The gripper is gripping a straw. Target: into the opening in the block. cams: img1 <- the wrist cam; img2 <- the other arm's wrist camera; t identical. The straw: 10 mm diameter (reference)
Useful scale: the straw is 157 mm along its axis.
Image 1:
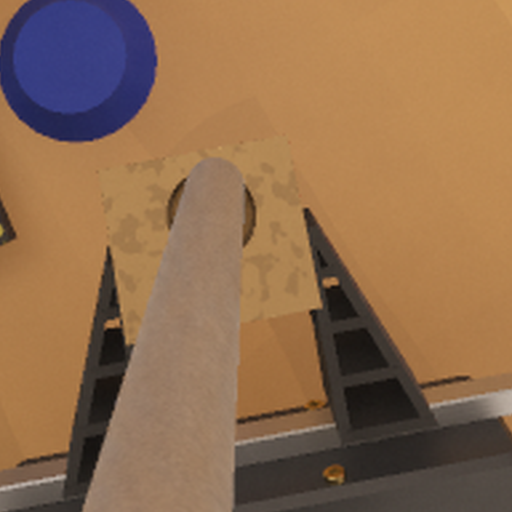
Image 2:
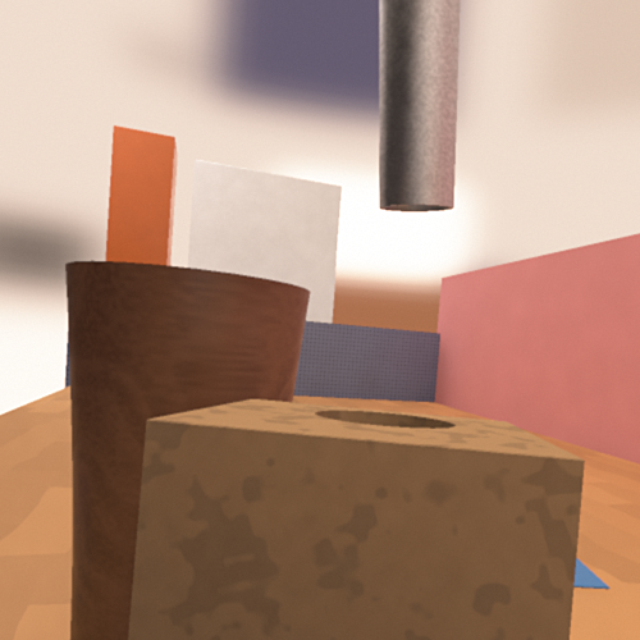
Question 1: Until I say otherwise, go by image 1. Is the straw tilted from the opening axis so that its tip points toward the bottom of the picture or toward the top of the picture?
Up

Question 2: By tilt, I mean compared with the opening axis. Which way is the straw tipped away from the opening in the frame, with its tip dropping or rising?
rising

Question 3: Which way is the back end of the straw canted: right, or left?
It's canted left.

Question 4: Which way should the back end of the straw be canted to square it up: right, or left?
It should be canted right.

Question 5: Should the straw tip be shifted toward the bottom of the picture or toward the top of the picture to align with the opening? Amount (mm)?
5 mm down

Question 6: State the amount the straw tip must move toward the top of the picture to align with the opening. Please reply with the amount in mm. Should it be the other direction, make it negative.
-5
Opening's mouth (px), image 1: (211, 215)
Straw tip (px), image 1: (215, 186)
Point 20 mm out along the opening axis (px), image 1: (210, 216)
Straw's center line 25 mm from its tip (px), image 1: (209, 220)
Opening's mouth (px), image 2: (384, 418)
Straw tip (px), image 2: (416, 208)
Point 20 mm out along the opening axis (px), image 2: (398, 258)
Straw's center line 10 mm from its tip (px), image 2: (417, 128)
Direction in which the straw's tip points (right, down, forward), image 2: [0.00, 0.98, 0.19]
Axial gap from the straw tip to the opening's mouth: 28 mm
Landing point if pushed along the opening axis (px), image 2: (398, 416)
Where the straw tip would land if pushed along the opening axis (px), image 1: (215, 188)

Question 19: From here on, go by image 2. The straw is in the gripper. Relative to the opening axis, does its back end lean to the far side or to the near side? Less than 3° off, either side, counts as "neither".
Near side

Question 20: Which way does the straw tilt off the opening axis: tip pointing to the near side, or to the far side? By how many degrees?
11° to the far side
